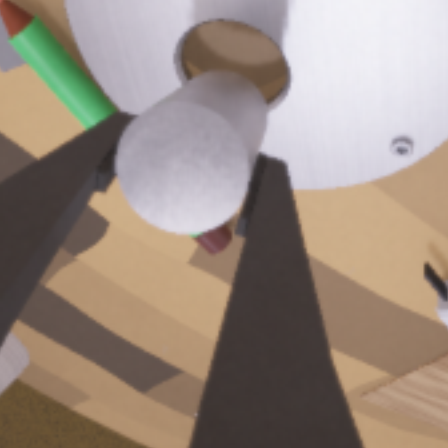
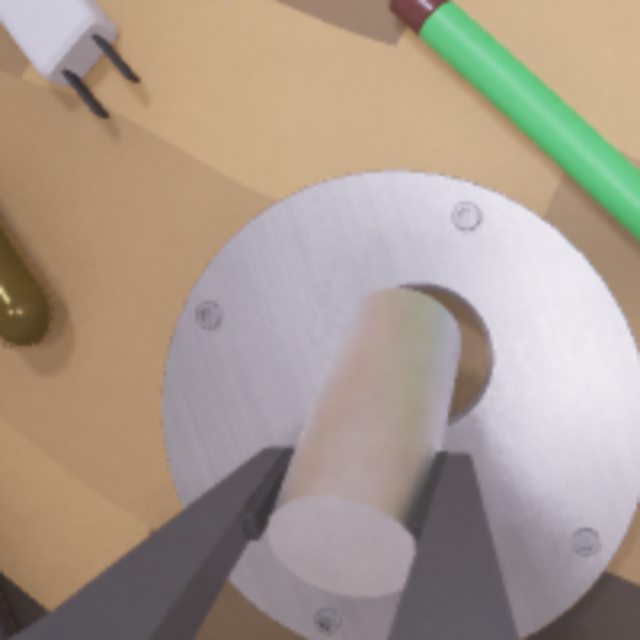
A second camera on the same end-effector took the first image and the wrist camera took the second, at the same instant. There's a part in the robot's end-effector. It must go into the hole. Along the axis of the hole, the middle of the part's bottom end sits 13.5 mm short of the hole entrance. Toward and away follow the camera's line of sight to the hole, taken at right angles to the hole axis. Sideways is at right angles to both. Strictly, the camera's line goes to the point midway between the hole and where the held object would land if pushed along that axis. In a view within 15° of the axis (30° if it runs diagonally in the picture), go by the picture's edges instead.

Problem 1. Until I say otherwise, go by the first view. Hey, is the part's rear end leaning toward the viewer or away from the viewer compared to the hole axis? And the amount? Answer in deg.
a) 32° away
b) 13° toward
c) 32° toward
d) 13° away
c

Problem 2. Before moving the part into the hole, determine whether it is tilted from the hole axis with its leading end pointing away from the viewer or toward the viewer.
away

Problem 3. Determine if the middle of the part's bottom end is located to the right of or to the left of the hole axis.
right

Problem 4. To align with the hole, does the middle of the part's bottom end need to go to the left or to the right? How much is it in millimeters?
left, 2.0 mm

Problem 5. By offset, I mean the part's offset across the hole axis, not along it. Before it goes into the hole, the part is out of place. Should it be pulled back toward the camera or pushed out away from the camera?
Pulled back

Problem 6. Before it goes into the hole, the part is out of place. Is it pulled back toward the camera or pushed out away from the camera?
Pushed out
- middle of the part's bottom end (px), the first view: [220, 117]
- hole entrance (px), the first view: [231, 71]
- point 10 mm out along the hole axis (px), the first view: [222, 93]
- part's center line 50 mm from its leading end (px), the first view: [188, 160]
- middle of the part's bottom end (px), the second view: [402, 338]
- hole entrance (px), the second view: [420, 357]
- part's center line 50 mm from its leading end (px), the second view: [352, 516]
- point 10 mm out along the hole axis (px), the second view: [412, 360]
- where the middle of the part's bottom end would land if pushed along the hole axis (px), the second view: [414, 334]
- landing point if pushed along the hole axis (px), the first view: [233, 85]
